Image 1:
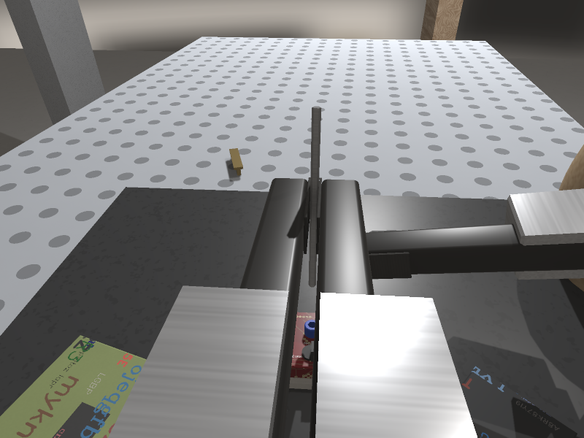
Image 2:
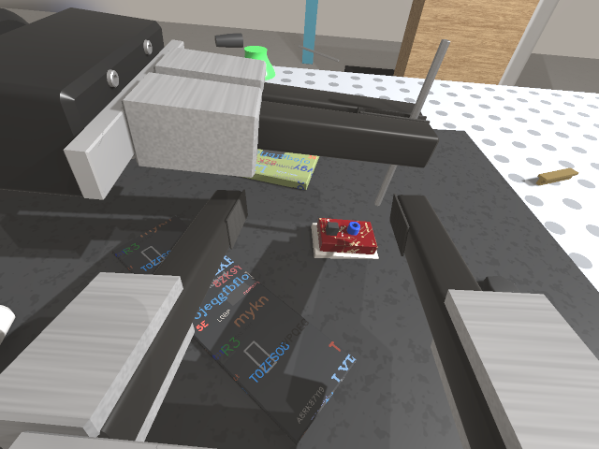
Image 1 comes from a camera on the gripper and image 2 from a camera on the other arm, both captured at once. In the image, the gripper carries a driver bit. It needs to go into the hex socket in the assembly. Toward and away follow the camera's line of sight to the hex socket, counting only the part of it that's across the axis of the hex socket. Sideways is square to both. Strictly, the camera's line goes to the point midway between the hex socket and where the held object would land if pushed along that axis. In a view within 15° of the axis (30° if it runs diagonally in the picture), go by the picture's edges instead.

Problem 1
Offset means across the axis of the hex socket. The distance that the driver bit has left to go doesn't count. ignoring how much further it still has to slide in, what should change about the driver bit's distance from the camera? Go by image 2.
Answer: make it closer

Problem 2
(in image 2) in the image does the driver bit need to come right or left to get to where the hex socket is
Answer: left

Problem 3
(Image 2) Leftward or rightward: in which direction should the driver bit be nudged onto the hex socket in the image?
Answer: Leftward
